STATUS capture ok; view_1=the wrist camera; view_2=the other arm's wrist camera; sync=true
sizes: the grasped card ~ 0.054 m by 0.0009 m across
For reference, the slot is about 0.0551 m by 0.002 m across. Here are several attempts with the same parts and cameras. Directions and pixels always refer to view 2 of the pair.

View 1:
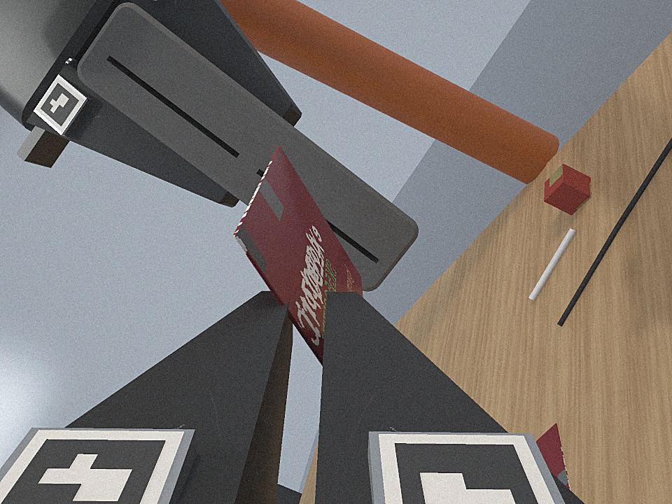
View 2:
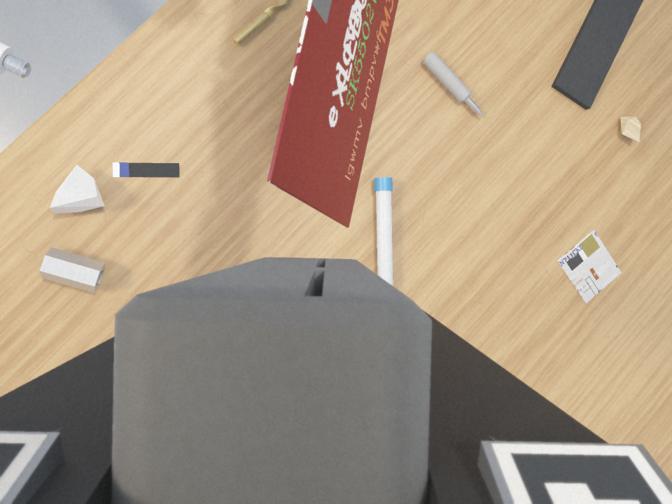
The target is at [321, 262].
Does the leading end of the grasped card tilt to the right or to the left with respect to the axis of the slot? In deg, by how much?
Left, 11°
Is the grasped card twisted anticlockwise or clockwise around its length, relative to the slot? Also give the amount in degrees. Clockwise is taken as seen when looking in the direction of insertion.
Clockwise, 22°
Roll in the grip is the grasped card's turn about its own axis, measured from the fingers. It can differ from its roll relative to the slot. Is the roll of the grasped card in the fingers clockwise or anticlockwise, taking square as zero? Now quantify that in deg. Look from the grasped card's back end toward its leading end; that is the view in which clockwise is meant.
Anticlockwise, 31°
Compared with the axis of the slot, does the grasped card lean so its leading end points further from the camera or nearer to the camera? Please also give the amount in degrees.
Nearer, 5°
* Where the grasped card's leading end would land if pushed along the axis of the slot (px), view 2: [313, 262]

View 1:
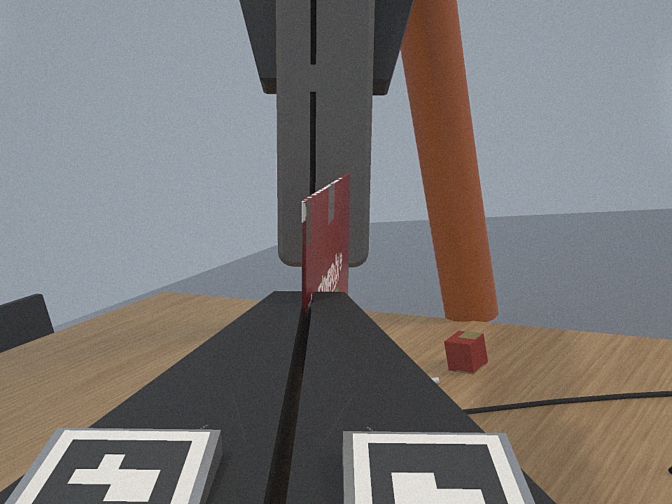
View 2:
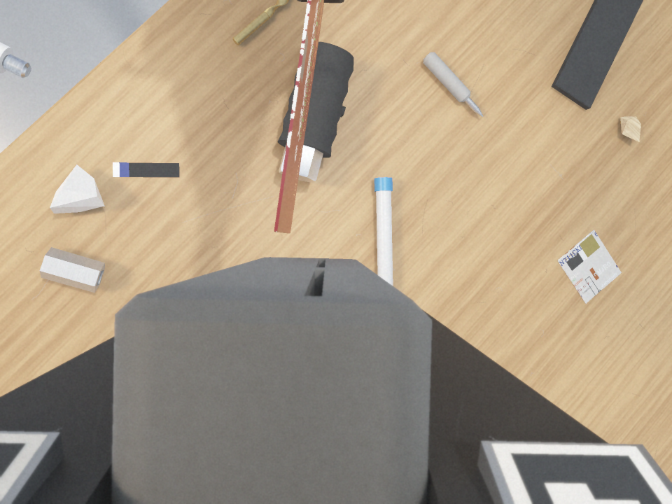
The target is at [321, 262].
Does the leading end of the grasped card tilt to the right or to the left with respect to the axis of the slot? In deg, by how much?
Left, 7°
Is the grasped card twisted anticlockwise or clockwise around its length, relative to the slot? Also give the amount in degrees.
0°
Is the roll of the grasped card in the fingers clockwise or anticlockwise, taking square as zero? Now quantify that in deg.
0°
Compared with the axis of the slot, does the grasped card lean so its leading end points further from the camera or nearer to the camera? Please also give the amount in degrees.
0°
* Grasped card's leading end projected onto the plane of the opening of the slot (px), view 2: [282, 257]

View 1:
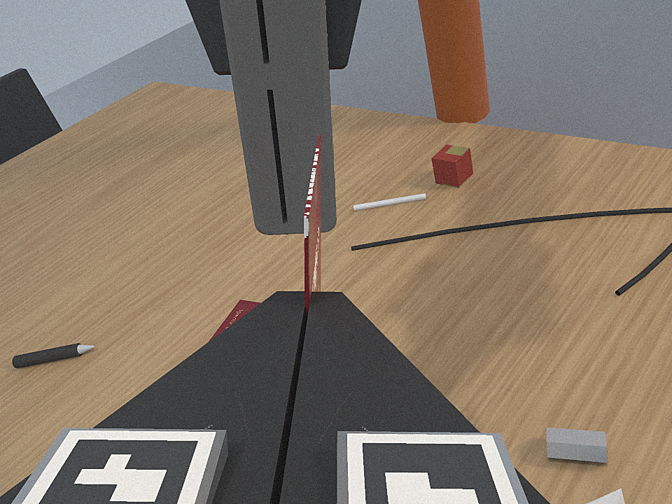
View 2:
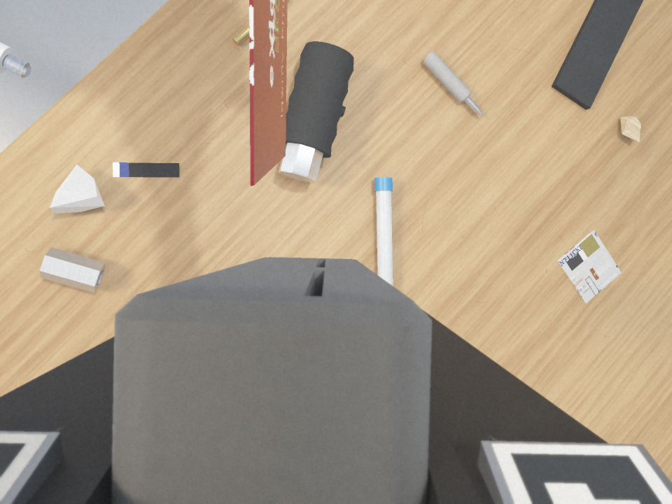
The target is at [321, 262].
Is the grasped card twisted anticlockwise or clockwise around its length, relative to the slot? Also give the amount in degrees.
Clockwise, 3°
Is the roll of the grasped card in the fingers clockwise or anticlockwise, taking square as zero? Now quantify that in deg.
0°
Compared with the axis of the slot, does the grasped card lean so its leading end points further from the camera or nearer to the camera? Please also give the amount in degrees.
Further, 16°
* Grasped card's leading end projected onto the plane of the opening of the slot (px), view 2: [268, 259]

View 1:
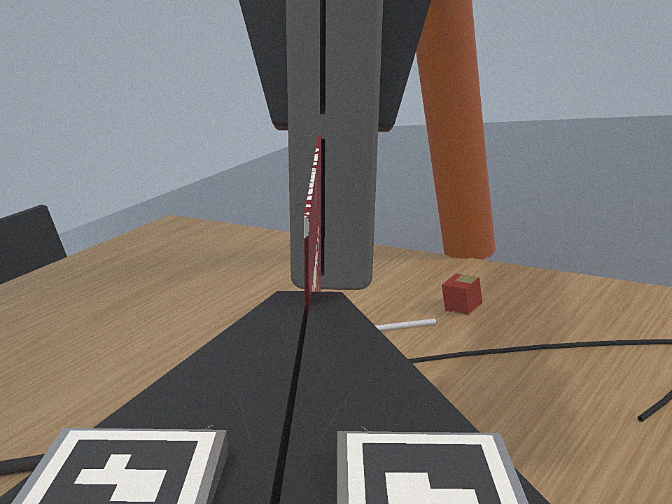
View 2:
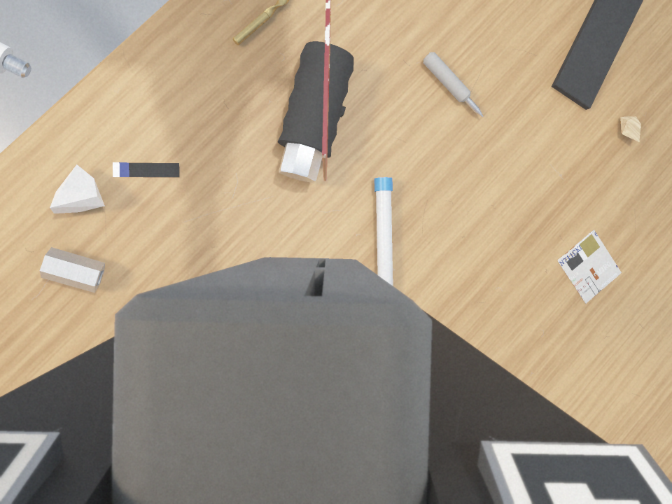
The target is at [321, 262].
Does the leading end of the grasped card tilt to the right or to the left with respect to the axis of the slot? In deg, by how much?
0°
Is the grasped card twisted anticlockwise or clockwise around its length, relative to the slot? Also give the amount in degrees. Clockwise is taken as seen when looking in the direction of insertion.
0°
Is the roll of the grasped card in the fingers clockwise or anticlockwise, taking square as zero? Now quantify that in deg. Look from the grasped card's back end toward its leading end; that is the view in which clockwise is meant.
0°
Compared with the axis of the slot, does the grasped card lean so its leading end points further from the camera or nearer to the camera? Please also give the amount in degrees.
0°
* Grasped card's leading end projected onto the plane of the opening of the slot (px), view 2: [322, 263]

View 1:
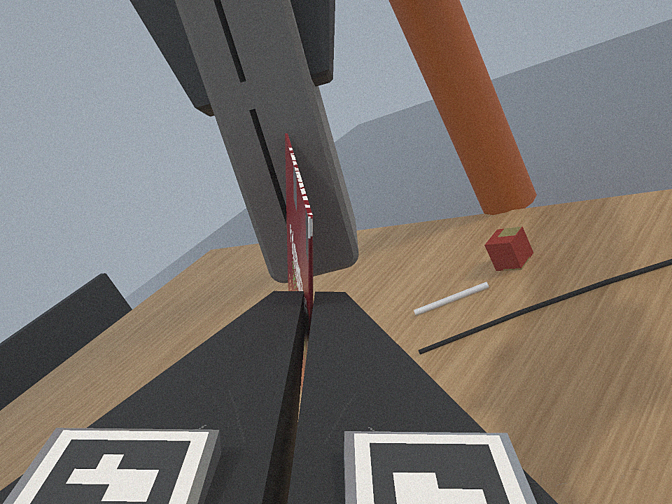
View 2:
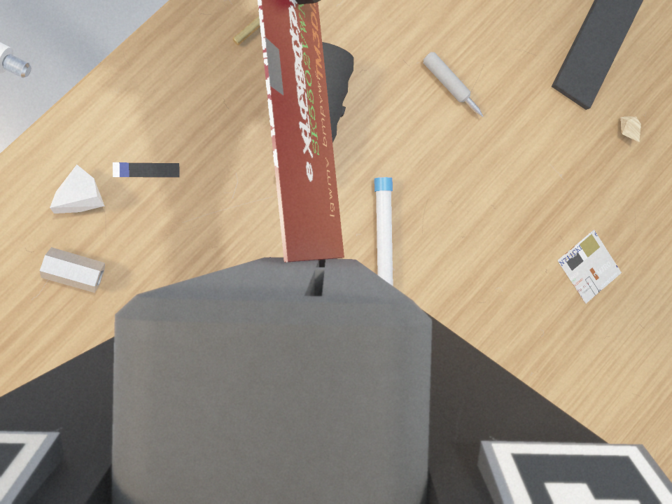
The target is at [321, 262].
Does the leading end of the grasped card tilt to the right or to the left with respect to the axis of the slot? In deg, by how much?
Right, 7°
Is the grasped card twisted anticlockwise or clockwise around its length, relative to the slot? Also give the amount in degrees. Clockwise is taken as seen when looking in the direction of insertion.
Clockwise, 16°
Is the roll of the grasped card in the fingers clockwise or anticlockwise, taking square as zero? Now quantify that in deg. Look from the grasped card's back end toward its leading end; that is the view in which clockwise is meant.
0°
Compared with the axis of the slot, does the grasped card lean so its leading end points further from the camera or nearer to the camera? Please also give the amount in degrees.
Nearer, 3°
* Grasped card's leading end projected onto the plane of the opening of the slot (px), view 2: [319, 261]
